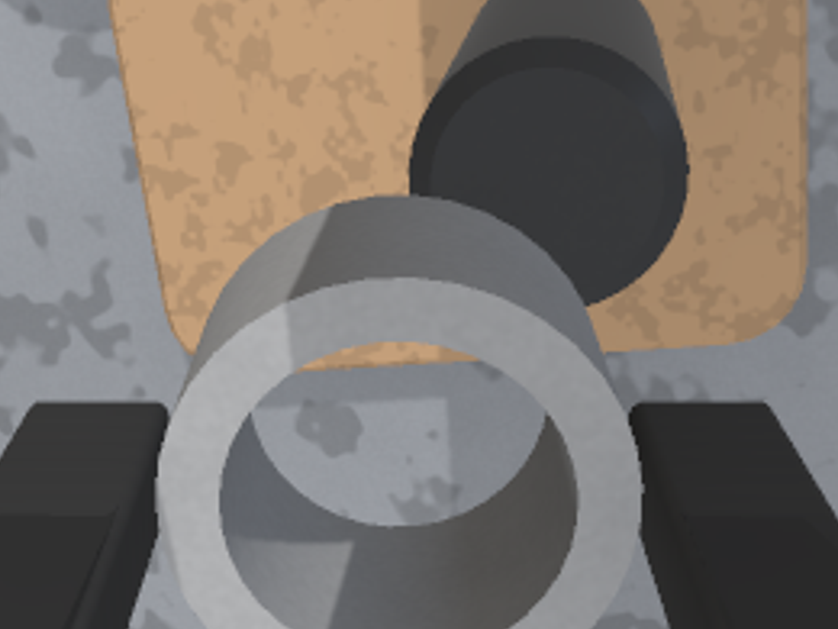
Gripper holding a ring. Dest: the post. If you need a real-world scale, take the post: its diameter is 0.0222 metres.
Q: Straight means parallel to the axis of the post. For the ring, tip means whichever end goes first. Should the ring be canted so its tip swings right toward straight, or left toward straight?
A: Right
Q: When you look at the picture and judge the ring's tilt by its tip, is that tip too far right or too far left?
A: The tip is too far left.
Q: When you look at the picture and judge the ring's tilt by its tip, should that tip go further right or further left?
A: The tip should go further right.
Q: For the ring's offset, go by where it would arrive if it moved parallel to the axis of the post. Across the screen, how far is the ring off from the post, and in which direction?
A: 7 mm to the left
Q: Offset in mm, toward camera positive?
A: -15 mm
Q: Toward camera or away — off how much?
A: 15 mm away from the camera.
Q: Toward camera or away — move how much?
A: 15 mm toward the camera.
